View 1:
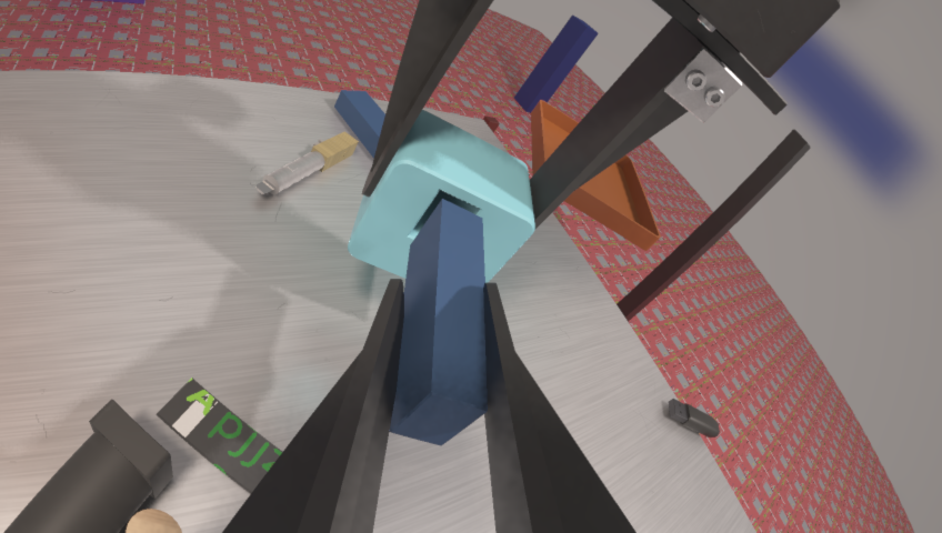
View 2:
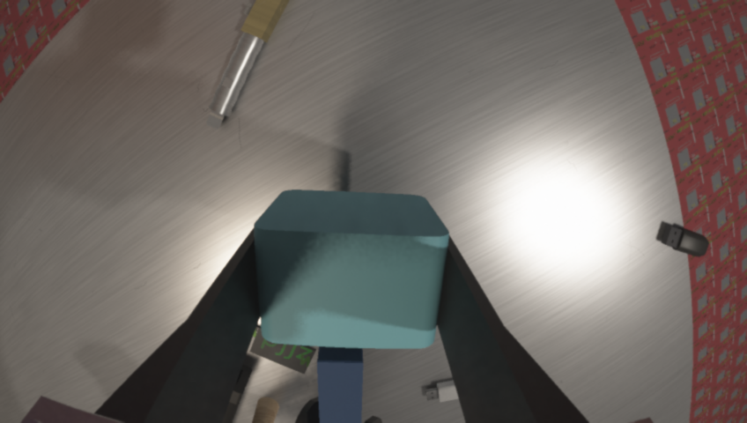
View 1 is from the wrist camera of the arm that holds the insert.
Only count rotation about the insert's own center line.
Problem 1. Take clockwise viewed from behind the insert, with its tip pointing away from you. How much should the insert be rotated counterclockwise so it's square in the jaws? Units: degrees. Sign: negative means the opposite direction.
+28
